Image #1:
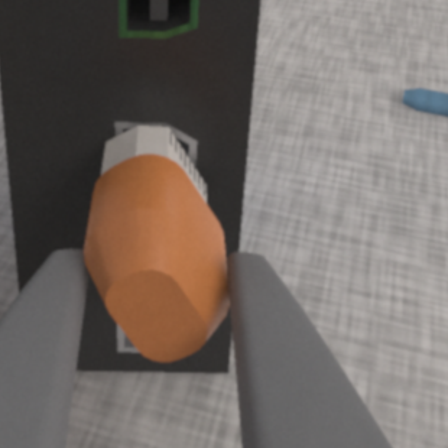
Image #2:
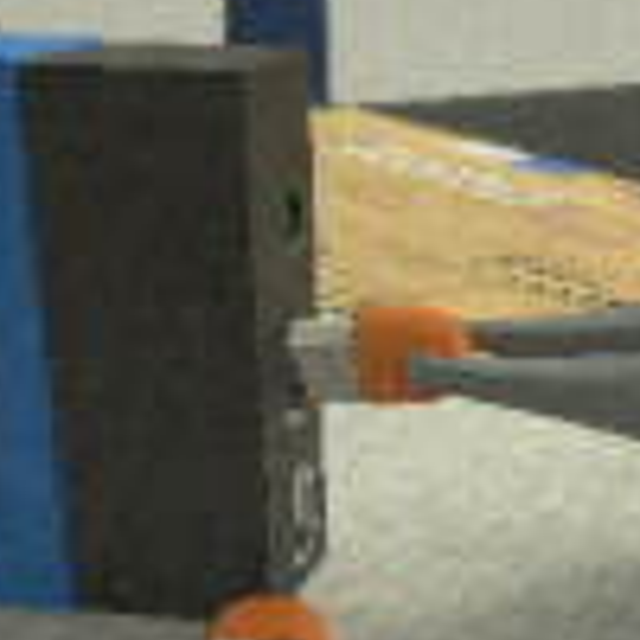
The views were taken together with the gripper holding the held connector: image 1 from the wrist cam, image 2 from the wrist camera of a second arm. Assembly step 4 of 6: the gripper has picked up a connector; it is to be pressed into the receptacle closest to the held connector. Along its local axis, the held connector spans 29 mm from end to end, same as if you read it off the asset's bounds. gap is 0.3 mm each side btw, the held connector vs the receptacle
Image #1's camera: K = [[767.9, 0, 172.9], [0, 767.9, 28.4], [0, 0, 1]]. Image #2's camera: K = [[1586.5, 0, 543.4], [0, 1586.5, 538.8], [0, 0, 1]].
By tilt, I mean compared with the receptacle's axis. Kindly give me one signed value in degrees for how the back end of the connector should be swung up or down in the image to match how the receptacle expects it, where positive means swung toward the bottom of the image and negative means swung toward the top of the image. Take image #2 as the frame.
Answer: +5.3°
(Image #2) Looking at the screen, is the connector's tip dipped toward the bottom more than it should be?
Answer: Yes
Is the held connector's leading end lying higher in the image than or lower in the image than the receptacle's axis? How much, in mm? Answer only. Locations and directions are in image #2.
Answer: higher, 1.9 mm
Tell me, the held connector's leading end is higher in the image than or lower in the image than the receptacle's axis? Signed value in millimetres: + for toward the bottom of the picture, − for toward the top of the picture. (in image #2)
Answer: -1.9
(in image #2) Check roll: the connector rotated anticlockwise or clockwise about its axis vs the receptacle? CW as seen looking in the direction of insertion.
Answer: anticlockwise
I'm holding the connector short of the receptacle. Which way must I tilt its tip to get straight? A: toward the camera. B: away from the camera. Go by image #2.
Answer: A
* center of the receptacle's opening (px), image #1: (155, 174)
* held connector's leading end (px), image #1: (160, 168)
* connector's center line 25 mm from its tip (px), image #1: (157, 291)
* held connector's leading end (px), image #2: (304, 357)
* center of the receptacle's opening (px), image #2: (298, 368)
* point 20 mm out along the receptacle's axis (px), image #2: (409, 375)
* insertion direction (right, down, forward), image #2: [-0.99, -0.08, 0.14]
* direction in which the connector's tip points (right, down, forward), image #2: [-0.98, 0.01, 0.18]
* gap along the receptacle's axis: 0.8 mm
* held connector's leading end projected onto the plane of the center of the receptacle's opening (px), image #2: (299, 357)
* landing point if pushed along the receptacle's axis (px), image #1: (160, 164)
